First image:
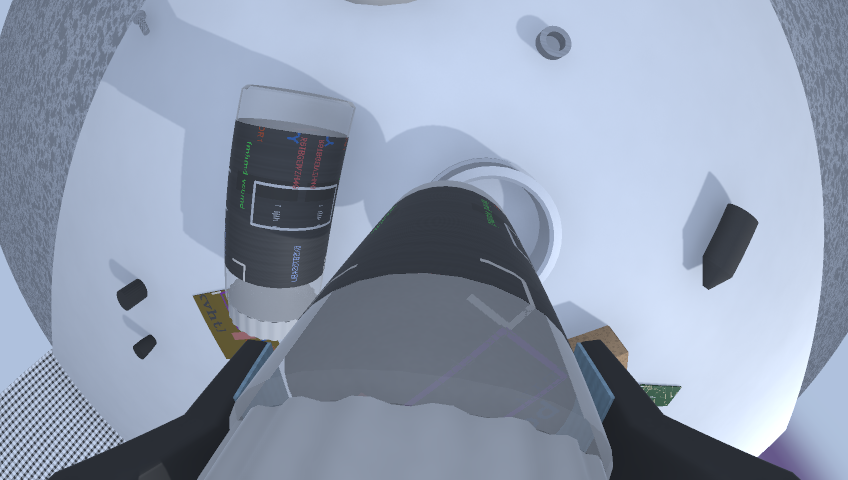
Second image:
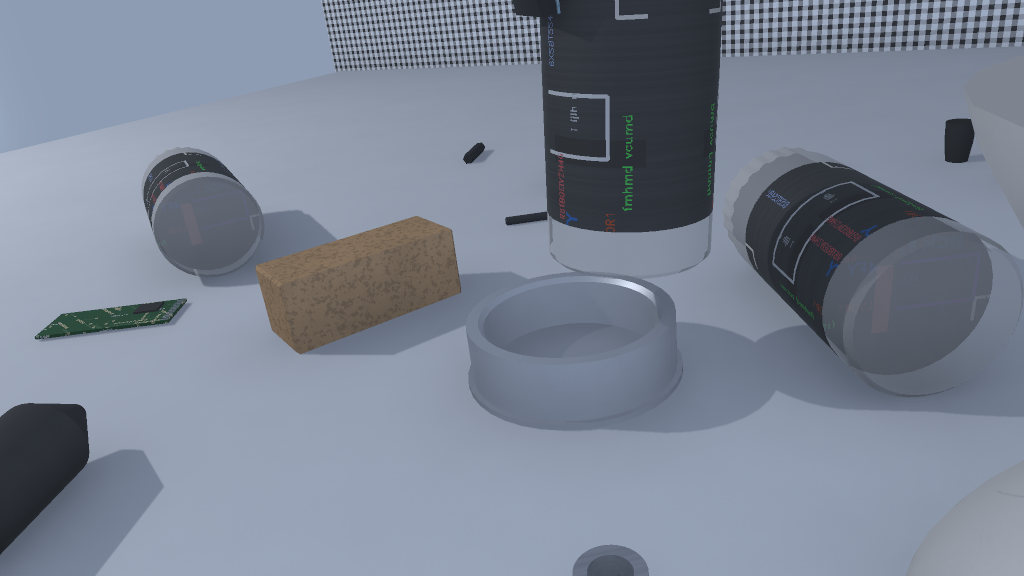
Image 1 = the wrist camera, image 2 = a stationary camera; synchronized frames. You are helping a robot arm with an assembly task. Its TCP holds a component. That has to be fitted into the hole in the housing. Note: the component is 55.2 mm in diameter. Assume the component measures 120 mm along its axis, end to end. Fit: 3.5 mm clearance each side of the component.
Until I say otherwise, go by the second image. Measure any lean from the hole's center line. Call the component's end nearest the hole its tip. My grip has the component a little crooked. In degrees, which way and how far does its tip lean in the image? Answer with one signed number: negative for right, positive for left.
3°

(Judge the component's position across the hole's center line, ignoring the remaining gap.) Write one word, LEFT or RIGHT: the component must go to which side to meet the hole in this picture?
LEFT

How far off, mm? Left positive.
-22.3 mm

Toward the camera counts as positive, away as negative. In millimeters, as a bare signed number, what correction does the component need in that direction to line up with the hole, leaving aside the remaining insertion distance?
3.0

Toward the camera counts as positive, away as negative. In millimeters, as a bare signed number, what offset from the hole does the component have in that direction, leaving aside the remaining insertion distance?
-3.0
